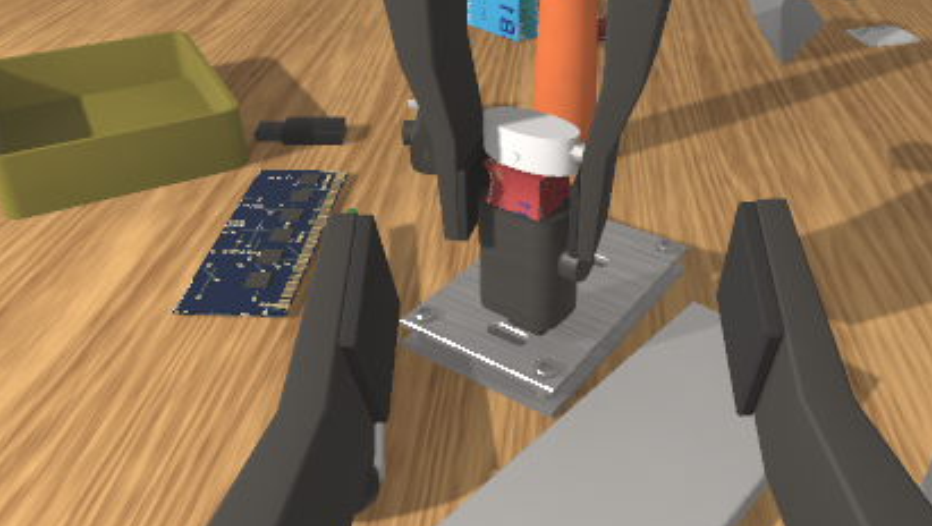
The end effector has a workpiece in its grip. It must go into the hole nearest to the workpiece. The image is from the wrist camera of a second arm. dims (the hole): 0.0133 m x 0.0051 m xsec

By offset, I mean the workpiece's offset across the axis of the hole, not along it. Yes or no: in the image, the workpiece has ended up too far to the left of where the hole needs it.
No

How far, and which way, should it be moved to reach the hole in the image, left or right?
6 mm left

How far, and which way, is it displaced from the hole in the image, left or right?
6 mm right

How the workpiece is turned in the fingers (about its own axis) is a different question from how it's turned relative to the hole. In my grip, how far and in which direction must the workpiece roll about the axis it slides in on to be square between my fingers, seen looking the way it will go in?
20° counterclockwise

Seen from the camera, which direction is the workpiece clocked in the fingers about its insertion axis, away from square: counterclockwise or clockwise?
clockwise

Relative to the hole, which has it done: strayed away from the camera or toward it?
toward

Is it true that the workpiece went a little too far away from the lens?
No

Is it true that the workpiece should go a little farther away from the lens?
Yes
